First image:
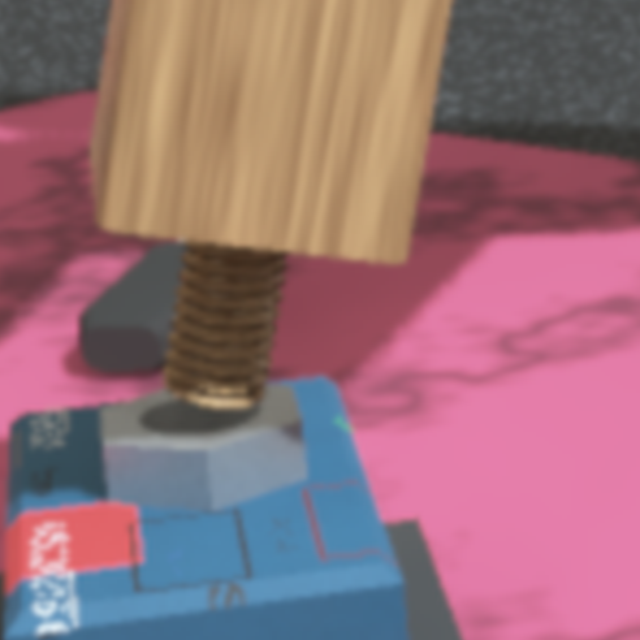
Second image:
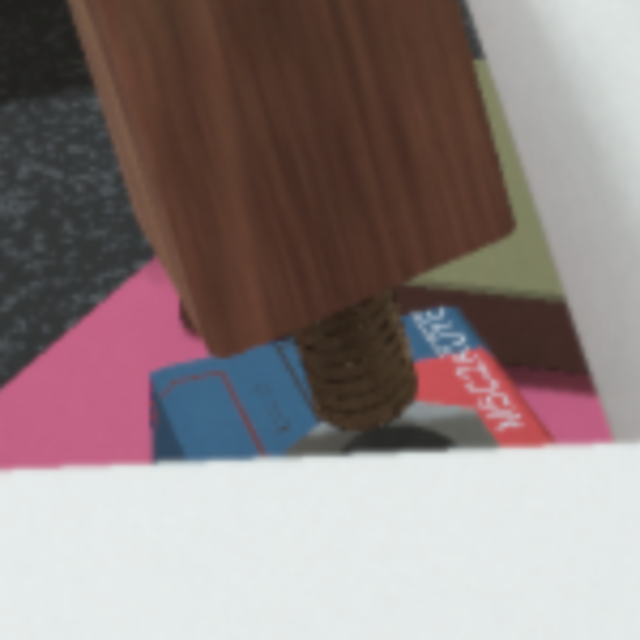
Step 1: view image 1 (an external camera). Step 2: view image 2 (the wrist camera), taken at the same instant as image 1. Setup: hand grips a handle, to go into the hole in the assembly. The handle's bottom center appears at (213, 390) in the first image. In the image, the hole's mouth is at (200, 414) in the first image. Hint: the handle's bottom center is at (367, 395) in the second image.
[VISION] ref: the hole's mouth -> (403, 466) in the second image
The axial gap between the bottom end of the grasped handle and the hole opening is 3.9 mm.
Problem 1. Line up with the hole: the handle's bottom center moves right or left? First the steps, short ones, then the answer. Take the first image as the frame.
Bottom at (213, 390), hole at (200, 414)
Gap along the axis ≈ 3.9 mm
Pushed straight in, it lands at (217, 429)
Its miss has a component of 15.8 px right
Scale that way ≈ 10.74 px/mm
Offset = 15.8 / 10.74 = 1.5 mm
Final answer: Left
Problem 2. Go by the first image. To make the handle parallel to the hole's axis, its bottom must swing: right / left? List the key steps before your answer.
Bottom at (213, 390)
30 mm back along its center line: (263, 83)
If it were straight, that would be at (184, 78)
The difference has a component of 77.8 px right
At about 11.1 px/mm, that's 77.8 / 11.1 = 7.0 mm
Its rear end leans asin(7.0 / 30) = 13° that way, so its bottom points left
Final answer: Right
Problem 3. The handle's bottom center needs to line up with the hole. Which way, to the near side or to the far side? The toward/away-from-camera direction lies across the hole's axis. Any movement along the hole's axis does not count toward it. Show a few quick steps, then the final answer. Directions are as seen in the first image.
The first image: bottom at (213, 390), hole at (200, 414)
The second image: bottom at (367, 395), hole at (403, 466)
Let g be the gap along the axis, d the offset away from the first image's camera, and s the offset to the right in the first image
s ≈ 1.5 mm
In the first image it looks 2.1 mm out along the axis: 0.95 g + 0.32 d = 2.1
In the second image it looks 5.7 mm out along the axis: 0.79 g - 0.57 d - 0.21 s = 5.7
Solving: g = 3.9 mm, d = -5.1 mm
Final answer: Far side
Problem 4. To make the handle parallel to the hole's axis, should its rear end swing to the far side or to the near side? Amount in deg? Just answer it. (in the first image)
Far side, 3°
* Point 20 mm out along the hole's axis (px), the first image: (180, 212)
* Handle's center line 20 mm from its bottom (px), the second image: (312, 204)
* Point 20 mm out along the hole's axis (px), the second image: (403, 263)
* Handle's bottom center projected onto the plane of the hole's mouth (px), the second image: (367, 433)
